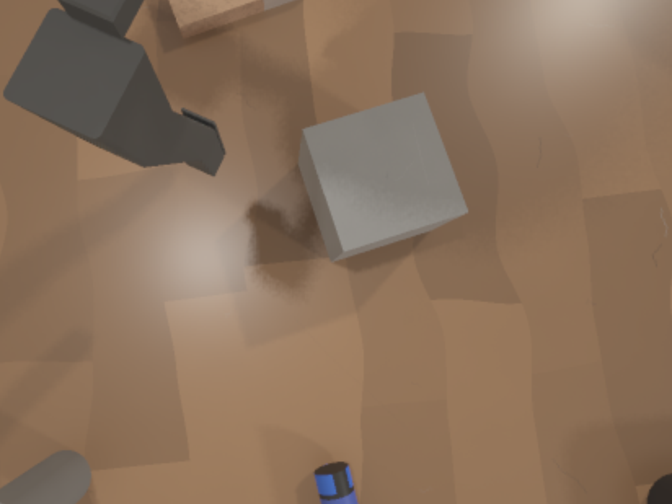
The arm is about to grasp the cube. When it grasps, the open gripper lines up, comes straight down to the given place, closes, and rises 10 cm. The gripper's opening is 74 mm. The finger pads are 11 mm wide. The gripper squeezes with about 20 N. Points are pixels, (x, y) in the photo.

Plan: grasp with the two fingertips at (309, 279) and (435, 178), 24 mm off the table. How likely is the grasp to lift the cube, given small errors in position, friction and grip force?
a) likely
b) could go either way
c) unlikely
b
